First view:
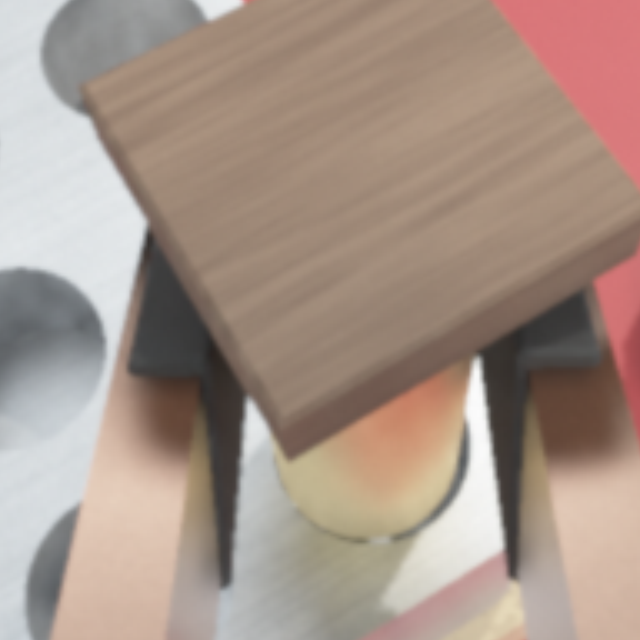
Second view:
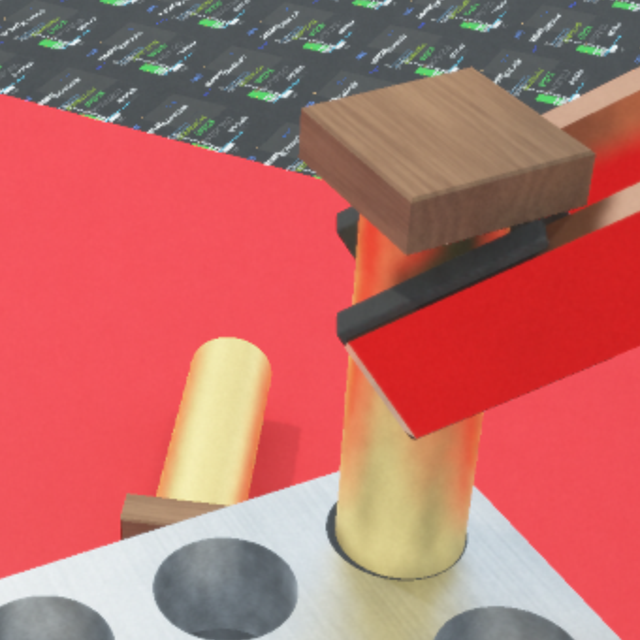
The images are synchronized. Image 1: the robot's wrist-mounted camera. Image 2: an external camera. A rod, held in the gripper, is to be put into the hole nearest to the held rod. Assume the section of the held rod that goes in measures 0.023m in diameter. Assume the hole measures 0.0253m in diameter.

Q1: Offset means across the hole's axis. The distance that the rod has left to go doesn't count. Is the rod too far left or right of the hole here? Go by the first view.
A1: left

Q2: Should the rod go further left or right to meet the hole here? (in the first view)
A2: right

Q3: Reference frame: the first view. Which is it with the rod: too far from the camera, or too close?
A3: Too close to the camera, 1 mm.

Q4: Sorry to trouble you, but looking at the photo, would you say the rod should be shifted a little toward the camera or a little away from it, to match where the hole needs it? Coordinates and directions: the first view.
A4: away

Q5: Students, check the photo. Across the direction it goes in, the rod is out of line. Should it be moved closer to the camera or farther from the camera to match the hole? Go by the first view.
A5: Farther
